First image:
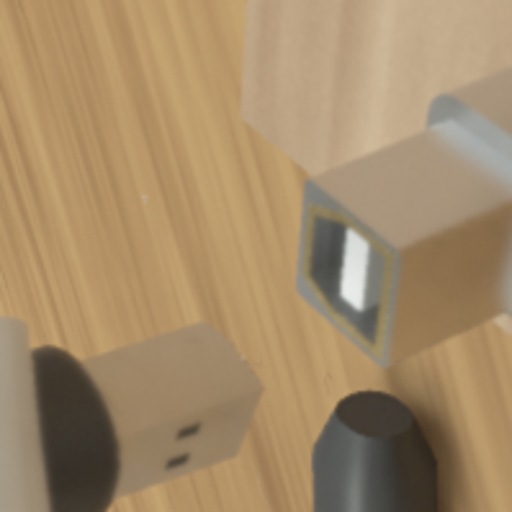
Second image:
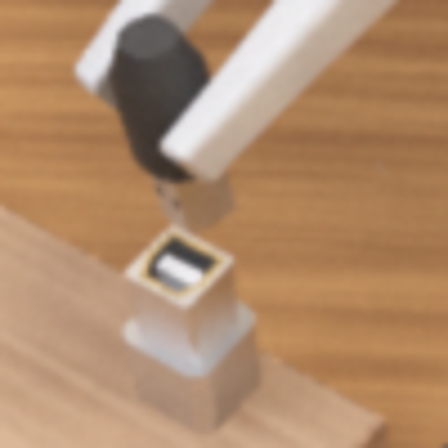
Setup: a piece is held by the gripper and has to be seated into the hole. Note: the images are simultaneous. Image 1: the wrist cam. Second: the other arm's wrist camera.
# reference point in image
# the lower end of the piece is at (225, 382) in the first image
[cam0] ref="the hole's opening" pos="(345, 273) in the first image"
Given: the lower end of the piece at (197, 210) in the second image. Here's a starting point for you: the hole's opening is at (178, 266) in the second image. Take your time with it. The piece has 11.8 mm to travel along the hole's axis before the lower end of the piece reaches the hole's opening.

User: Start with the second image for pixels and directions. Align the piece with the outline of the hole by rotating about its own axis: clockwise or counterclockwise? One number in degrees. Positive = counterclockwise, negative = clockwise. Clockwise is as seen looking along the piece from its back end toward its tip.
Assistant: 12

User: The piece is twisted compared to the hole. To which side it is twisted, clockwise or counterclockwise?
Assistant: Clockwise

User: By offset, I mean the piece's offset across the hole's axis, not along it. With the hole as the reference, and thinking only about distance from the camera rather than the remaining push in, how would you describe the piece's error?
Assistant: Closer to the camera than the target

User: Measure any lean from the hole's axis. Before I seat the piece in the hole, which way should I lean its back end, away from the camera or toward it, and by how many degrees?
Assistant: Toward the camera, by 2 degrees.

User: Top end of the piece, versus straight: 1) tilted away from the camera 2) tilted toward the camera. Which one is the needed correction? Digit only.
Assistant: 2

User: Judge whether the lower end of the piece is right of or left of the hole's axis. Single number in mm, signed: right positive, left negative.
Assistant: 3.7
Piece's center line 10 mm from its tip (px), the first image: (102, 424)
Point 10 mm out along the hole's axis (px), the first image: (231, 323)
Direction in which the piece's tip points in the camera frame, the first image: [0.91, -0.26, 0.32]
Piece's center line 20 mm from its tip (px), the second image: (167, 105)
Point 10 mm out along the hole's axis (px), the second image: (170, 218)
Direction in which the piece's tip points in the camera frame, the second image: [0.09, 0.53, 0.84]
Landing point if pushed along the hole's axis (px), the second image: (206, 266)
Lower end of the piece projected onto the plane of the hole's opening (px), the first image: (359, 322)
